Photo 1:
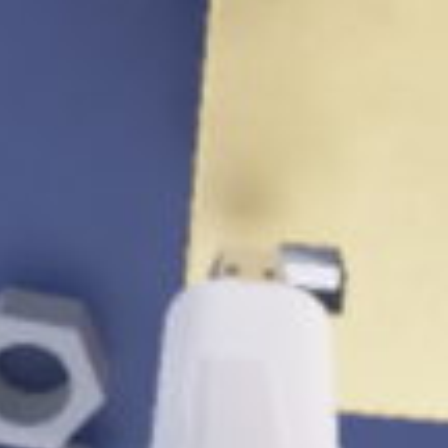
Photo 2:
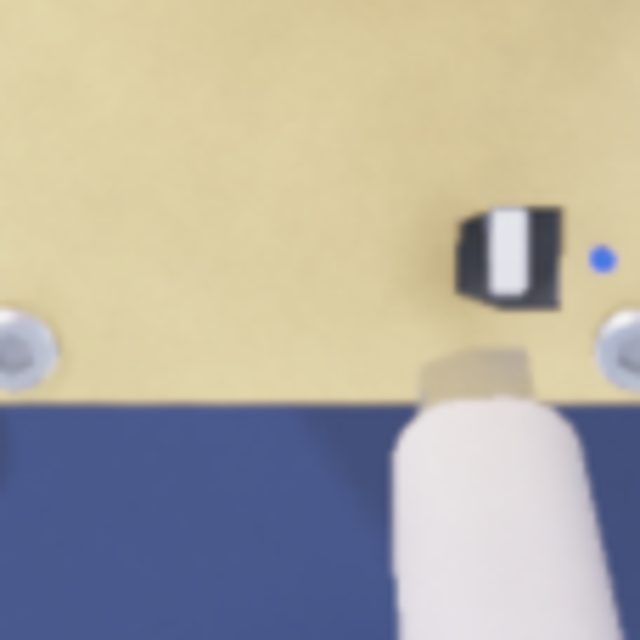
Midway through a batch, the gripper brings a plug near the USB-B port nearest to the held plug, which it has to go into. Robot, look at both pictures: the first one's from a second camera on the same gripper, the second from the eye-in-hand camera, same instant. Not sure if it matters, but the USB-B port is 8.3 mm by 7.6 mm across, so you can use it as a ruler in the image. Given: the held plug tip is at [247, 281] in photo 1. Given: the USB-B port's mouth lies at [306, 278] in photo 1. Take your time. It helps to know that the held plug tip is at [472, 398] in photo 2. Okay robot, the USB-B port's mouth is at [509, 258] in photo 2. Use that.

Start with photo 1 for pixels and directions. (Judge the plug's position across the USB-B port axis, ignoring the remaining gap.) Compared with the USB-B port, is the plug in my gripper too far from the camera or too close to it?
It's too close to the camera.

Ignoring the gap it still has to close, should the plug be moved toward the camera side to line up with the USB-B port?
No

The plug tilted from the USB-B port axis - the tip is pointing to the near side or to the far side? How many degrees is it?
near side, 2 degrees

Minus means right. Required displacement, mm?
-5.8 mm

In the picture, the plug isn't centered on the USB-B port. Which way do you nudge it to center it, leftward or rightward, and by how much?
Rightward, 5.8 mm

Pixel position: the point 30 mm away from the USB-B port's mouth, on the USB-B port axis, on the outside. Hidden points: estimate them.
[315, 416]

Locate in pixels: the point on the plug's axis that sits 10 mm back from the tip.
[246, 328]

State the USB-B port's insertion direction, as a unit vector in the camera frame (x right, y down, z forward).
[0.00, -0.33, 0.94]

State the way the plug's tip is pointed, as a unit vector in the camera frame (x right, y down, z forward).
[0.00, -0.37, 0.93]

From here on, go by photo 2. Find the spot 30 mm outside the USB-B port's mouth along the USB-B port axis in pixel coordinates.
[534, 490]

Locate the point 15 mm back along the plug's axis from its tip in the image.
[490, 522]

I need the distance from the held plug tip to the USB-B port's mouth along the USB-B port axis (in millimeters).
8.7 mm

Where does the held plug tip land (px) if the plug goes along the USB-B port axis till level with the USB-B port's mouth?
[468, 336]

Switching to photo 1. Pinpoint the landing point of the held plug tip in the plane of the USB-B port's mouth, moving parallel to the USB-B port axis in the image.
[248, 247]
